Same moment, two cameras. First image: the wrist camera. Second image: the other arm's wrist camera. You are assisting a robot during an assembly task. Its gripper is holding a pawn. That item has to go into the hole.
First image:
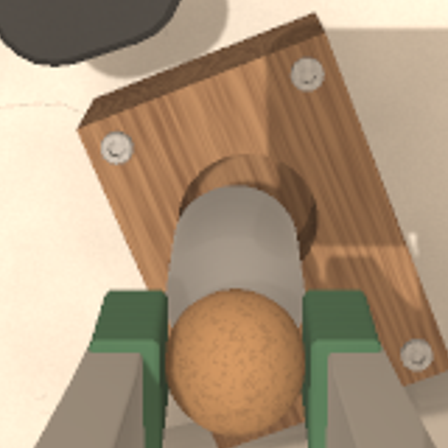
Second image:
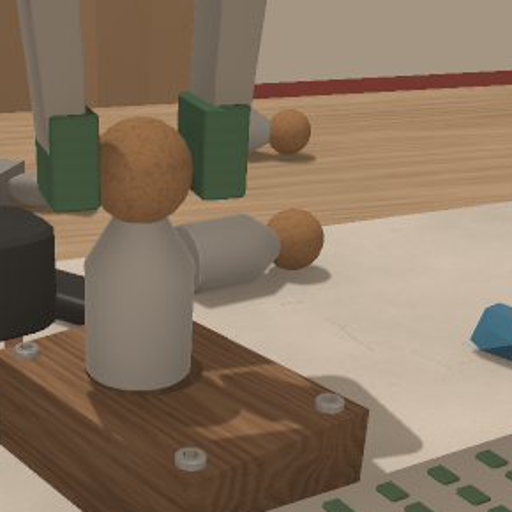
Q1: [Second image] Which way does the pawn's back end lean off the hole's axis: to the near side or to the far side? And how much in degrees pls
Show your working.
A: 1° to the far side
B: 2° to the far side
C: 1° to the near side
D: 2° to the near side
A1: If it were straight, the pawn would be seen about 64° from end-on
It's seen about 62° from end-on
Its back end leans 64 - 62 = 2° to the near side, so its leading end points to the far side
Answer: D
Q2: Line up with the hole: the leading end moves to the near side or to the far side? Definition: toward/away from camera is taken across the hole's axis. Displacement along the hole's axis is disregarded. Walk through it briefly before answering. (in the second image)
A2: The second image: leading end at [137, 367], hole at [144, 368]
The first image: leading end at [235, 242], hole at [248, 220]
Let g be the gap along the axis, d the offset away from the second image's camera, and s the offset to the right in the second image
s ≈ -1.3 mm
In the second image it looks 0.3 mm out along the axis: 0.9 g + 0.44 d = 0.3
In the first image it looks 3.8 mm out along the axis: 0.34 g - 0.89 d + 0.29 s = 3.8
Solving: g = 2.2 mm, d = -3.8 mm
Answer: far side
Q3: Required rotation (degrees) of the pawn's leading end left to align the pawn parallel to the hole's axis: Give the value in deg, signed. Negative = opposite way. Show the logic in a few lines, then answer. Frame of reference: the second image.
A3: Leading end at [137, 367]
50 mm back along its center line: [141, 124]
If it were straight, that would be at [139, 122]
The difference has a component of 1.9 px right
At about 5.47 px/mm, that's 1.9 / 5.47 = 0.3 mm
Its back end leans asin(0.3 / 50) = 0° that way
Answer: 0
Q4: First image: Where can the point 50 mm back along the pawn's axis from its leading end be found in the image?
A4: [235, 394]
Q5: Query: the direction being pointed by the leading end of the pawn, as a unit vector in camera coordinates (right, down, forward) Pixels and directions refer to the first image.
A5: [0.00, -0.24, 0.97]
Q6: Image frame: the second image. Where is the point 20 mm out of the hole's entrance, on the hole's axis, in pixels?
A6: [144, 280]
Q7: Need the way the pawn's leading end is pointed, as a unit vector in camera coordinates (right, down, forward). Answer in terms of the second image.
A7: [0.00, 0.85, 0.53]
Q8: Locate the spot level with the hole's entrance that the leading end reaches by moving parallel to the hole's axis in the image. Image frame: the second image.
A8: [137, 376]
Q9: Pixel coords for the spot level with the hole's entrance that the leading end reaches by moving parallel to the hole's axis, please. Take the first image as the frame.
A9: [235, 238]
